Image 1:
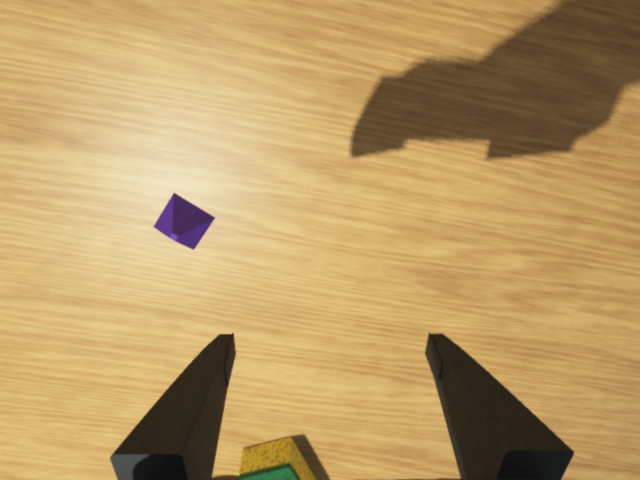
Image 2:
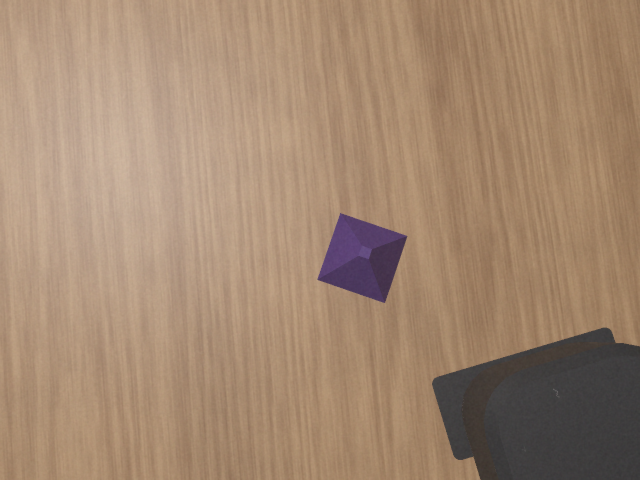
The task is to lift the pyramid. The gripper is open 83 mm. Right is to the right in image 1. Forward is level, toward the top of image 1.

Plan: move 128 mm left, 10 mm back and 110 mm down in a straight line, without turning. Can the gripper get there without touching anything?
Yes
